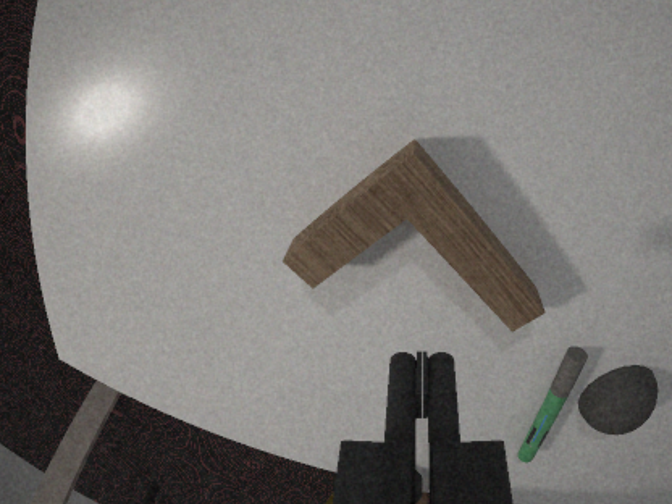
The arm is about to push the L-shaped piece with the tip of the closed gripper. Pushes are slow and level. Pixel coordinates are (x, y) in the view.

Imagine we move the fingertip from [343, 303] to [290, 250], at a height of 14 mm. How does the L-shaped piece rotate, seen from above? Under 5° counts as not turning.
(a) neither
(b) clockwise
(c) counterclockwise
b
